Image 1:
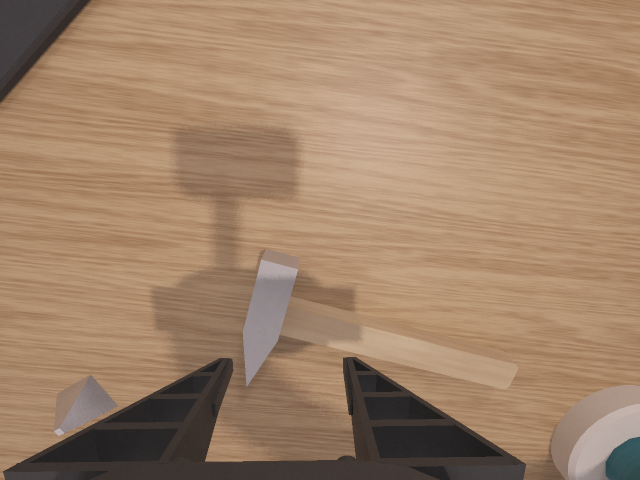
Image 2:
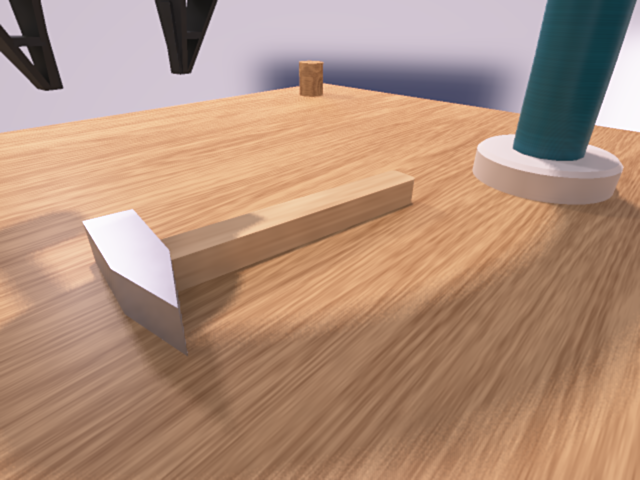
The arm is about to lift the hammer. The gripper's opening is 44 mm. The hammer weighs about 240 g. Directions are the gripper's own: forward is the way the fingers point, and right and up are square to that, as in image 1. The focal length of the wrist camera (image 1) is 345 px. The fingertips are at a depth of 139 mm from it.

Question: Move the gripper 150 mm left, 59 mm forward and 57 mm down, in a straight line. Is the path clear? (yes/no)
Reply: yes
